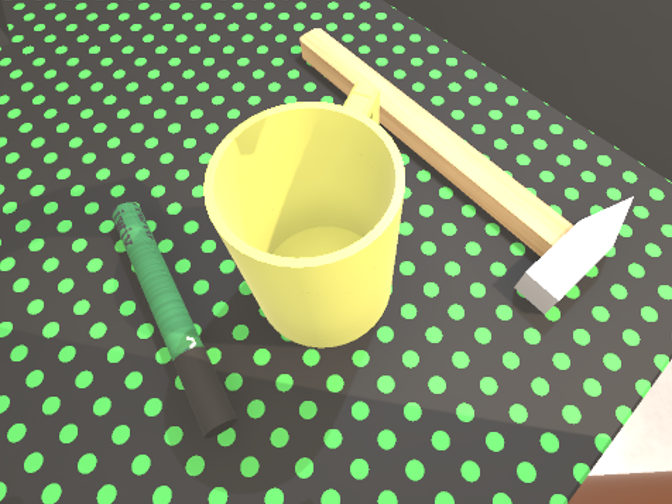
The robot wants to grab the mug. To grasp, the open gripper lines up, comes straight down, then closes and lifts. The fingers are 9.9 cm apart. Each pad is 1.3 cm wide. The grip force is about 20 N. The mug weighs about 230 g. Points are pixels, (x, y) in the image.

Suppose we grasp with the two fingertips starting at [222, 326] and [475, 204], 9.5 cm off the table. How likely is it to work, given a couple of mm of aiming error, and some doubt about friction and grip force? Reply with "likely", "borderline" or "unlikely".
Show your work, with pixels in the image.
Way in: clear.
The fingers overlap it by 0.5 cm from their tips.
They meet a corner or a slope.
That's too steep for friction to hold.
Answer: unlikely
